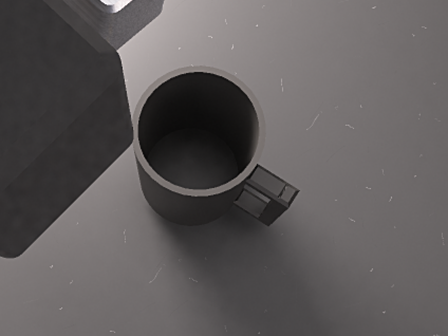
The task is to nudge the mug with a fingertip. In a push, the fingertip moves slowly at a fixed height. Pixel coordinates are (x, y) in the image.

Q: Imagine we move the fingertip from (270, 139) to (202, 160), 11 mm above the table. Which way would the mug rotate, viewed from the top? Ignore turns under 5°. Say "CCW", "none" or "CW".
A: CCW

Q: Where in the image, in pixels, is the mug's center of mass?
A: (202, 163)

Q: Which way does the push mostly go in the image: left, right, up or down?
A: left
